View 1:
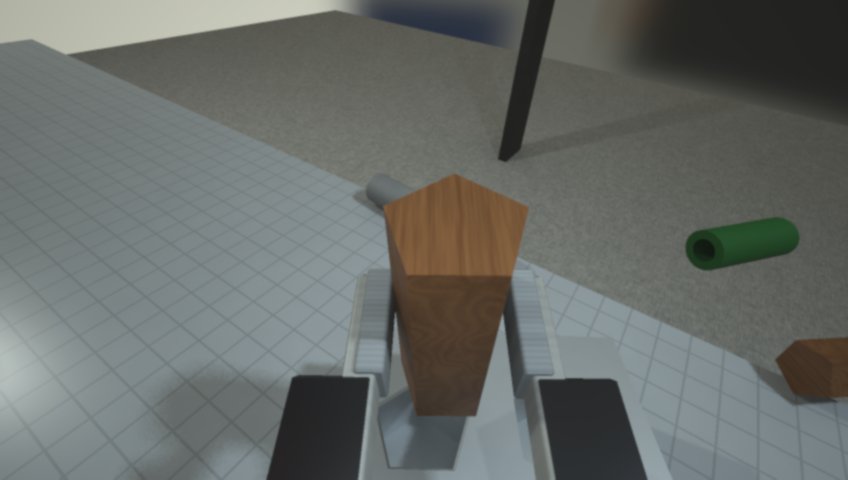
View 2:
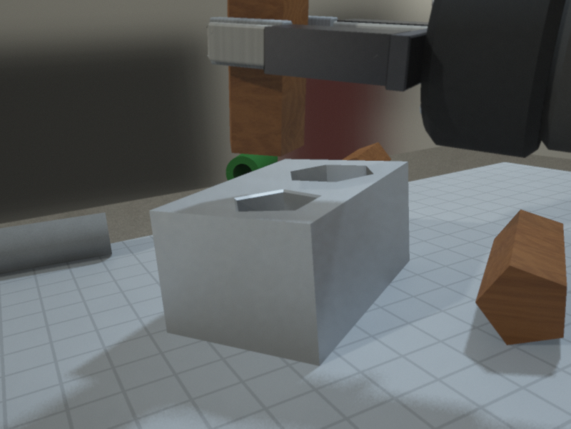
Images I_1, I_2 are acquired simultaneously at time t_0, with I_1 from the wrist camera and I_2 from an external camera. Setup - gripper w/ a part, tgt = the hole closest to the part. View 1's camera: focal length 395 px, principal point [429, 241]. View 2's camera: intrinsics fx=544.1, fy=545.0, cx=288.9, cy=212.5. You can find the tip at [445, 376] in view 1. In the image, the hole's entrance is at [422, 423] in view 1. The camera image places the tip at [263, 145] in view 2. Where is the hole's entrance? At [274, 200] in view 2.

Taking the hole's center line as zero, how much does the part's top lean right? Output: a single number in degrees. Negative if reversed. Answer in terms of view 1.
-2
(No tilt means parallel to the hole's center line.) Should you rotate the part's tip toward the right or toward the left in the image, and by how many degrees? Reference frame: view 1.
Toward the left, 2°
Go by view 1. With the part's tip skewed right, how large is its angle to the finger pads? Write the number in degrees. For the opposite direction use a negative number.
0
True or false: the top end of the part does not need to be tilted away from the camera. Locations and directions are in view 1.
False
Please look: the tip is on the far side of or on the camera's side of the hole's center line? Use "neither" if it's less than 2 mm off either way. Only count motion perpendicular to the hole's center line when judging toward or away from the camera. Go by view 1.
Far side
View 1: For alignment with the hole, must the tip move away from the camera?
No
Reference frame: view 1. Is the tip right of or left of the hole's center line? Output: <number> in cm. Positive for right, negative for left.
0.60
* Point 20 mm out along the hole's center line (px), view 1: [425, 396]
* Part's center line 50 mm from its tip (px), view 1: [451, 299]
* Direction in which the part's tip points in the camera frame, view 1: [0.00, 0.67, 0.74]
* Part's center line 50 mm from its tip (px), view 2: [264, 20]
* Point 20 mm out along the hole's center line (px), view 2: [270, 152]
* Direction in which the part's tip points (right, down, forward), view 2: [-0.02, 0.92, 0.38]
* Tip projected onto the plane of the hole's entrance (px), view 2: [268, 195]
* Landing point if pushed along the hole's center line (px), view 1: [440, 406]
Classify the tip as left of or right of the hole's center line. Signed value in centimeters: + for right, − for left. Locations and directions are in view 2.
-0.25
